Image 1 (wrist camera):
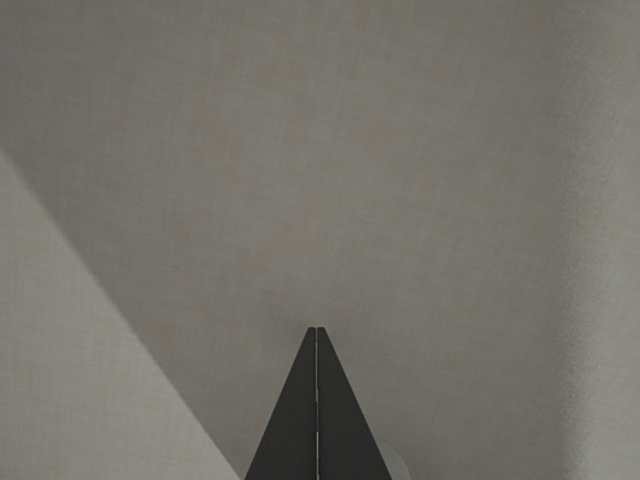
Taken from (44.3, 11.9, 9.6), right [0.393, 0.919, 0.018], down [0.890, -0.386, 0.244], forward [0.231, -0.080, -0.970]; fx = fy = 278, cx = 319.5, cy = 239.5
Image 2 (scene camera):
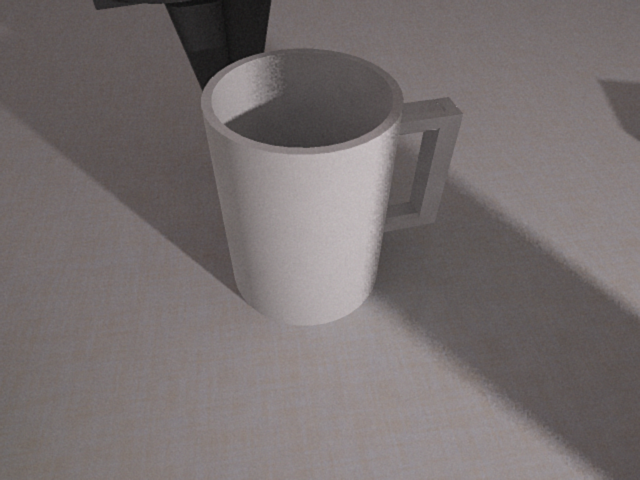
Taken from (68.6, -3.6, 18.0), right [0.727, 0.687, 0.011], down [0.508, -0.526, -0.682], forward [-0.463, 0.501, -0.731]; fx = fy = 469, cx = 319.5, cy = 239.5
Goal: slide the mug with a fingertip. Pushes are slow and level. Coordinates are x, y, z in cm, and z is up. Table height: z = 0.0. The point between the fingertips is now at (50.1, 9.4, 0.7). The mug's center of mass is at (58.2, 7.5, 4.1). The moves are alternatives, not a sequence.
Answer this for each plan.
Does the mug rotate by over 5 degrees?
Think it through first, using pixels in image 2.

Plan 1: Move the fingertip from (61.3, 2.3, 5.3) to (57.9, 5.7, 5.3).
Center of mass: (319, 201)
Path: (277, 297) to (281, 198)
Looking along the push, its line passes 1.6 cm left of the center of mass.
Pushing on the left turns it clockwise.
Answer: Yes

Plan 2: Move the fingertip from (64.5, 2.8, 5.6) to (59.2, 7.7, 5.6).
Center of mass: (319, 201)
Path: (360, 339) to (338, 183)
Looking along the push, its line passes 0.8 cm right of the center of mass.
Pushing on the right turns it counterclockwise.
Answer: Yes

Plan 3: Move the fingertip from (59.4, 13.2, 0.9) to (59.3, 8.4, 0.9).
Center of mass: (319, 201)
Path: (406, 205) to (345, 252)
Looking along the push, its line passes 1.0 cm left of the center of mass.
Pushing on the left turns it clockwise.
Answer: Yes
